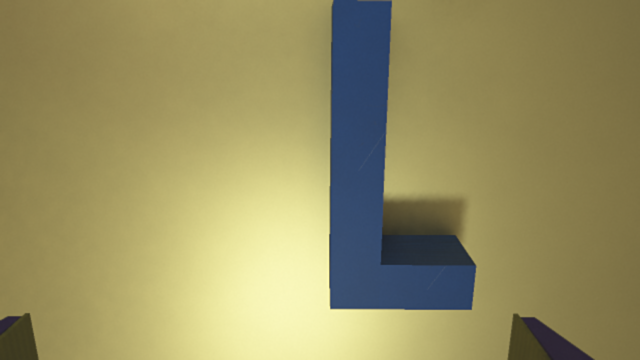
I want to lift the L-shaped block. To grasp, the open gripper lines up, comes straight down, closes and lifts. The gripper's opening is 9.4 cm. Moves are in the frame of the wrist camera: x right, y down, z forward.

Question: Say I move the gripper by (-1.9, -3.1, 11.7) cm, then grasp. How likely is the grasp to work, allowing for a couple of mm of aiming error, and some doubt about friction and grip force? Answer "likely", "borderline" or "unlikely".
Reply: unlikely
